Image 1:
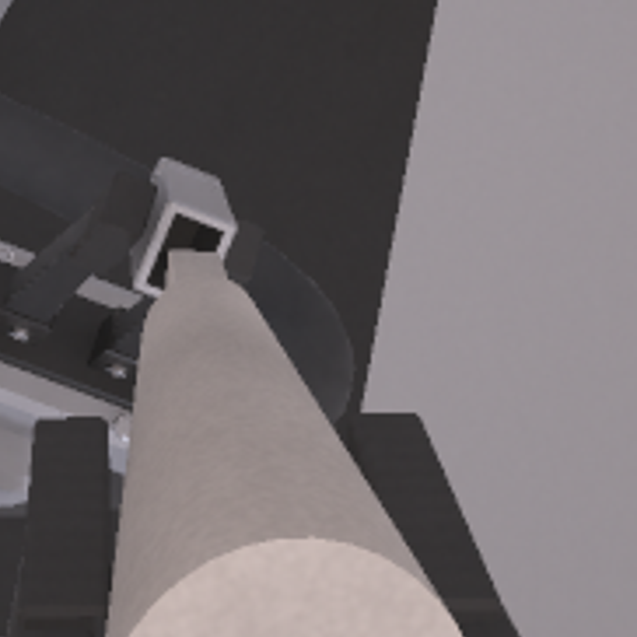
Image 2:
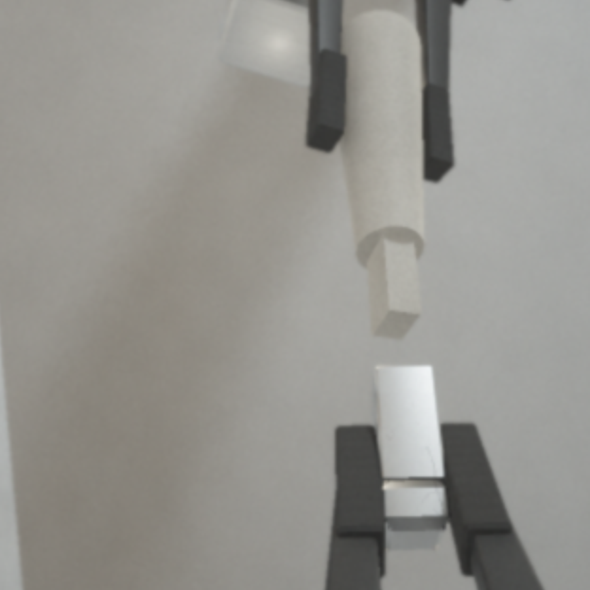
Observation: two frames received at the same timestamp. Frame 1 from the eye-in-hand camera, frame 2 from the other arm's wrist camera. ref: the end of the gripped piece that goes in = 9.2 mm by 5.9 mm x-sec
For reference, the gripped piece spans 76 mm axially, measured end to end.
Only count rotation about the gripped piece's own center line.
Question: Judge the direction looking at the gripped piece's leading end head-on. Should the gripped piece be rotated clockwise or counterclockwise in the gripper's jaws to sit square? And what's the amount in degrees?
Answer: Clockwise, 5 degrees
